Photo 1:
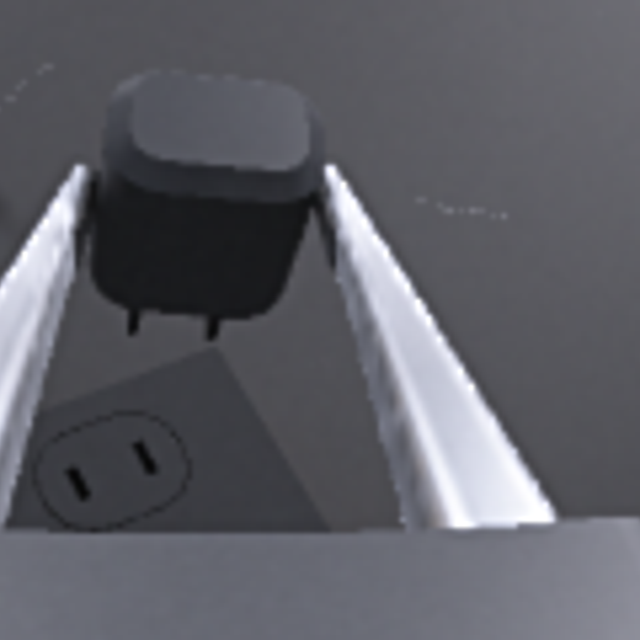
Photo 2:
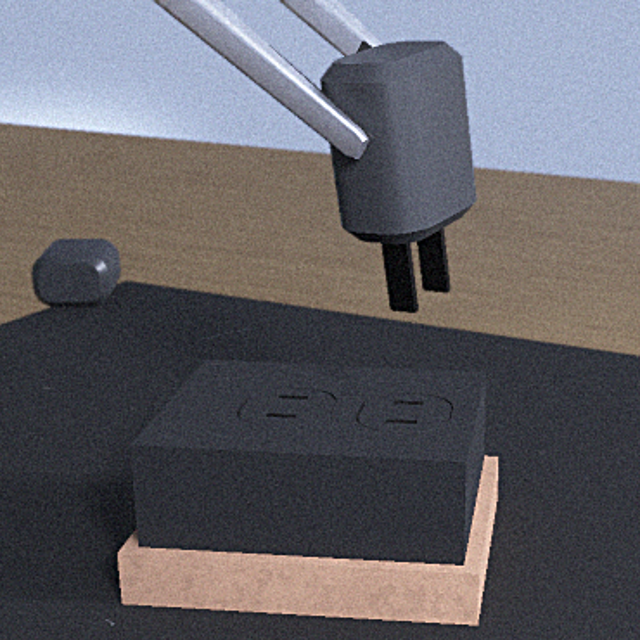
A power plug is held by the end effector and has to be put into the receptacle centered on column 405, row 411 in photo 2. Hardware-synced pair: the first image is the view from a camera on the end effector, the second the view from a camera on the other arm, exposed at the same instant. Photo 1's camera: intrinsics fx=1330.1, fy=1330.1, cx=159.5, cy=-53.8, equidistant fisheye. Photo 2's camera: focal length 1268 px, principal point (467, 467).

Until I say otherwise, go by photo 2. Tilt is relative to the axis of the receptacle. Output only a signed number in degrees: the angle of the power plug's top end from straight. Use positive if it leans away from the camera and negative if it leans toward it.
-4
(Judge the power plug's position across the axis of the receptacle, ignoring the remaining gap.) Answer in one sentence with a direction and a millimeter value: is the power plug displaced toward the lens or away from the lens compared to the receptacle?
It is displaced 14 mm toward the lens.
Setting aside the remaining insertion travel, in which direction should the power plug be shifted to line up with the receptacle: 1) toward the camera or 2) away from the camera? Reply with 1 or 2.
2
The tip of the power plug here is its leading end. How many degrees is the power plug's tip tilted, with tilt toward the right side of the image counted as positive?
7°
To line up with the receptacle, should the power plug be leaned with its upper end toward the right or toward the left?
Its upper end should be leaned toward the right.
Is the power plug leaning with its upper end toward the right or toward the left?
Its upper end is leaning toward the left.
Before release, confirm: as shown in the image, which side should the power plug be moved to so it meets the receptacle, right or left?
Left
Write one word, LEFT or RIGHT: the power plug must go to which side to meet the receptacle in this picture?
LEFT
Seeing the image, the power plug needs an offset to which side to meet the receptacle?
The left
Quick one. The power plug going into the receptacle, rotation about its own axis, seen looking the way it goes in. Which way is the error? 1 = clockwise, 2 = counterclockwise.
1
